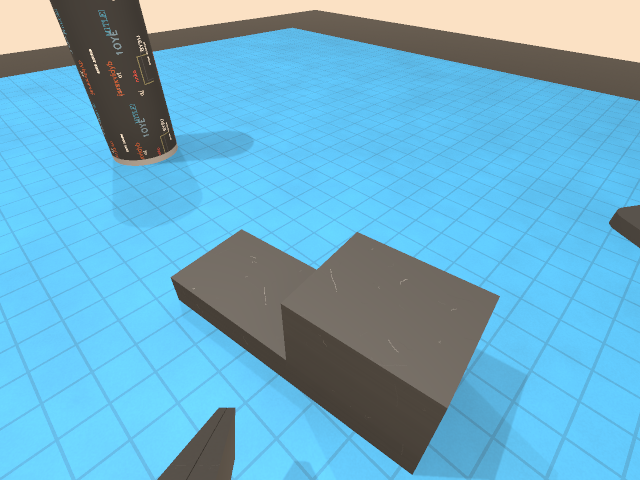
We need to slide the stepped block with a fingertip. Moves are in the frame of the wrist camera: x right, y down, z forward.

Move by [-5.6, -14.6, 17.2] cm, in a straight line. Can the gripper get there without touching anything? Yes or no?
Yes
